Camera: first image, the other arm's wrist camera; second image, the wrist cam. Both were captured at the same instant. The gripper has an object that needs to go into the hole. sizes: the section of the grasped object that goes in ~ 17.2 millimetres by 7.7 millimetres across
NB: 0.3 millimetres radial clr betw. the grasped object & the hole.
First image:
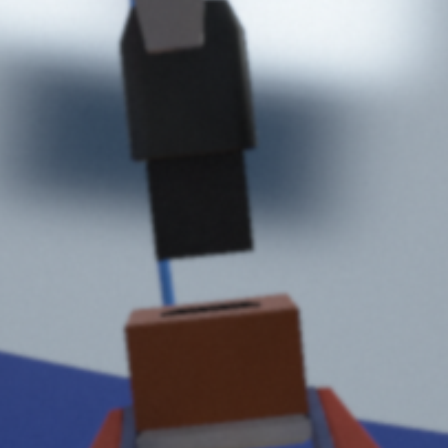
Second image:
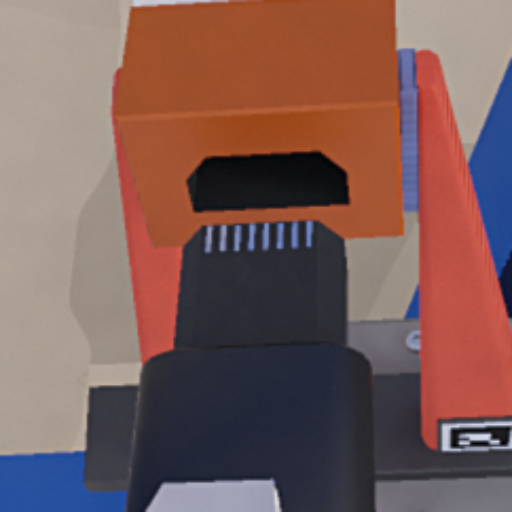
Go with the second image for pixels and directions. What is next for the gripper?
It's lined up and straight, so guide it straight in.
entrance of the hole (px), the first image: (210, 308)
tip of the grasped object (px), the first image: (204, 255)
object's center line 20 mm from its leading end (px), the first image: (193, 141)
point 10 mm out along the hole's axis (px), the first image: (204, 252)
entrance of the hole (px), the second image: (267, 182)
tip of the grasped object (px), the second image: (264, 246)
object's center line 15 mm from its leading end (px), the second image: (259, 358)
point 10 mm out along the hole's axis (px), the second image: (264, 249)
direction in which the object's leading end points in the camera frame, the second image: [0.00, -0.83, 0.55]
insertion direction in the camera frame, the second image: [0.00, -0.83, 0.55]
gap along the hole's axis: 0.96 cm
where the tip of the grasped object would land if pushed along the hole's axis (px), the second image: (267, 182)
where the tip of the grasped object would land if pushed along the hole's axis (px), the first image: (210, 308)
